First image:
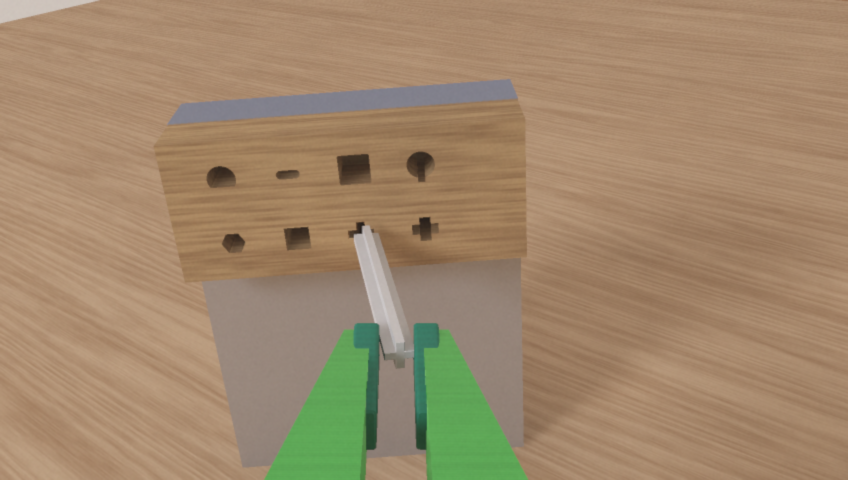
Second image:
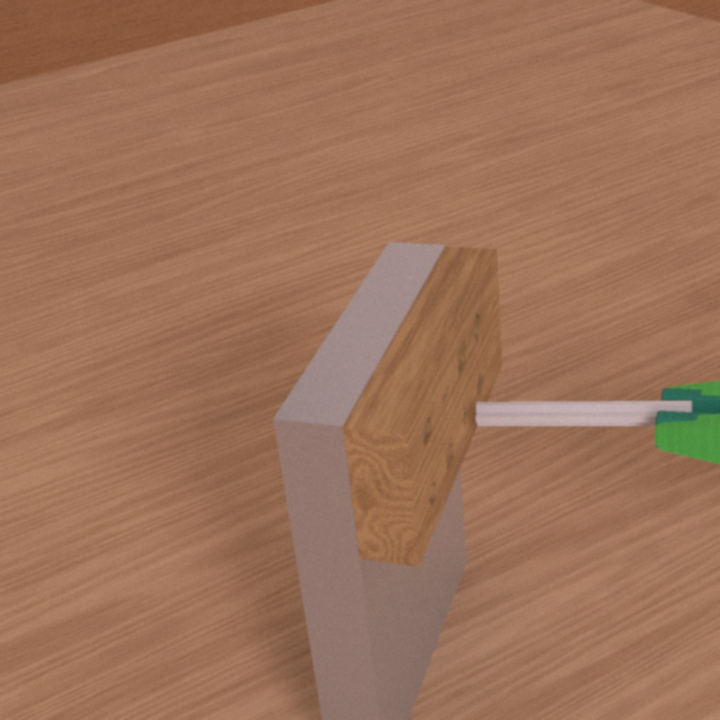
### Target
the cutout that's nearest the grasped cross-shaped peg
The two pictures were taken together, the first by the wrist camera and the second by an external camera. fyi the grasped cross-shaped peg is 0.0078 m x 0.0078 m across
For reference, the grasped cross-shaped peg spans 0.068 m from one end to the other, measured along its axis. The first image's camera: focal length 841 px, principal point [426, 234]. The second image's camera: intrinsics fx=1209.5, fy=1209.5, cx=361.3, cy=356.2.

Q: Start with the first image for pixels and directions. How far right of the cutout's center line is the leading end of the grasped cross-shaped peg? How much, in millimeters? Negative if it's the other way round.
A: 1.5
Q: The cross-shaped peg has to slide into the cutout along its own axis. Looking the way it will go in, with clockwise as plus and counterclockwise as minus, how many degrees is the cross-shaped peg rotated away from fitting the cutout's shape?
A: +4.8°
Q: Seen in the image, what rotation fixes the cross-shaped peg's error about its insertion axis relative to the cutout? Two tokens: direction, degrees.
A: anticlockwise 4.8
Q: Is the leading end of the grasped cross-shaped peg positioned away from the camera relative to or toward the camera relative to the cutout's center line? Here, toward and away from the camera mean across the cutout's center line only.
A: toward
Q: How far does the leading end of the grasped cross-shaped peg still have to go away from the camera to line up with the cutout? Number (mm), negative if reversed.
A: 0.9
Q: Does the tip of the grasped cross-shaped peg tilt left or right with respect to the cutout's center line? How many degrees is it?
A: 8.6 deg left
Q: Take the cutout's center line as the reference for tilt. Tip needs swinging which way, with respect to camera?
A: Toward the camera.
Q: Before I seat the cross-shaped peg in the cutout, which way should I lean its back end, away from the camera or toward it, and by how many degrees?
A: Away from the camera, by 2.3 degrees.
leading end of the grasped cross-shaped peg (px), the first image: [366, 236]
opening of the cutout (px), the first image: [361, 233]
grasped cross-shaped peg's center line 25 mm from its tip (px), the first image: [376, 273]
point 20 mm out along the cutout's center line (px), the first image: [359, 264]
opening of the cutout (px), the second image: [465, 417]
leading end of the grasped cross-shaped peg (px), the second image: [476, 413]
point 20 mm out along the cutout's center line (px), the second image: [525, 423]
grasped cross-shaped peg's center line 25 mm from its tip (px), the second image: [554, 413]
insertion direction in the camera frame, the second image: [-0.95, -0.08, 0.31]
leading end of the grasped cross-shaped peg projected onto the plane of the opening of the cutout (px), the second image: [466, 412]
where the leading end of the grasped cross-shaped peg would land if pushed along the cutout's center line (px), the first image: [366, 231]
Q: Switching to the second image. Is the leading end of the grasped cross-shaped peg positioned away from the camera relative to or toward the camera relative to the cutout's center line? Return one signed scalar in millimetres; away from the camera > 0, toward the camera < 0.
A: 0.9
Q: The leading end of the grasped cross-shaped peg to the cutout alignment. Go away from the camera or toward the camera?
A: toward
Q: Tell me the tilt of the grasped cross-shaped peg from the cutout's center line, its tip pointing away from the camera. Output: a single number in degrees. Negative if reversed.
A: -6.7
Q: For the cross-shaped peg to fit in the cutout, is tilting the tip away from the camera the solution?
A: Yes
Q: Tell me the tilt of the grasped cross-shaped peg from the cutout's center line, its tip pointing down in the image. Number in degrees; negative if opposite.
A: 5.8
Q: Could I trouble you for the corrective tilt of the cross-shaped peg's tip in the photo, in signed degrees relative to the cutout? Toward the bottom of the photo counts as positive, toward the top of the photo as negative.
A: -5.8°
